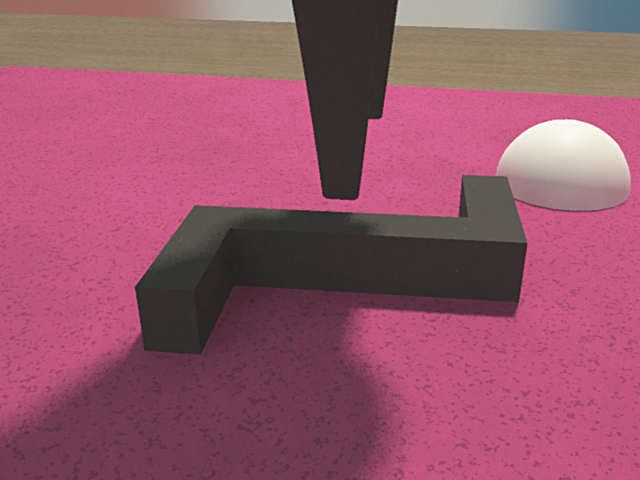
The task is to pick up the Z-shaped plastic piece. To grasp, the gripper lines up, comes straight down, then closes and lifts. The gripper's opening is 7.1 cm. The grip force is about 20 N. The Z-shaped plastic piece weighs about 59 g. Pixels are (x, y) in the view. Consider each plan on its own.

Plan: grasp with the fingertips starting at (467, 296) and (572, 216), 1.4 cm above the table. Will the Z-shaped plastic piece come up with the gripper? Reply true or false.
false

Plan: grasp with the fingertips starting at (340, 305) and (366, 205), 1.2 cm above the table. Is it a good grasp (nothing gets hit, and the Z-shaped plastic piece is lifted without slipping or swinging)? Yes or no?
Yes

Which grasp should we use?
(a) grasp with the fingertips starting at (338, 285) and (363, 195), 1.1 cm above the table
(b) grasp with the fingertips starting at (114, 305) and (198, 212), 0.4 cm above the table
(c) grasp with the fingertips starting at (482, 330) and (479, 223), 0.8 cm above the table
(a)

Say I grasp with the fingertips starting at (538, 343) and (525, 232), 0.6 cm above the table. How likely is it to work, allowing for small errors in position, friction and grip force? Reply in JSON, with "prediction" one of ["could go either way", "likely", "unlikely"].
{"prediction": "unlikely"}

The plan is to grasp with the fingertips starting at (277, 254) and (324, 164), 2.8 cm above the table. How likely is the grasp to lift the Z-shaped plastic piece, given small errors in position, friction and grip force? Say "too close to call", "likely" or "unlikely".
unlikely

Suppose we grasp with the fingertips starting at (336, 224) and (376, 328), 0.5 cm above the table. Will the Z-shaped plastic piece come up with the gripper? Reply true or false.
true

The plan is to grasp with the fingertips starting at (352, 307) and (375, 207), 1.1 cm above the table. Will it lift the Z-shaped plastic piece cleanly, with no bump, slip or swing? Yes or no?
Yes

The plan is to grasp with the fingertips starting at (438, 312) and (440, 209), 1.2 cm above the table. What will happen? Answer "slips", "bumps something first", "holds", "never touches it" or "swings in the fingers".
holds

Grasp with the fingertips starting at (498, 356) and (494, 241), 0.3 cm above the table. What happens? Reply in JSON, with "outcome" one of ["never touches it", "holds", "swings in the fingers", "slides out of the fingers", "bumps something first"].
{"outcome": "bumps something first"}
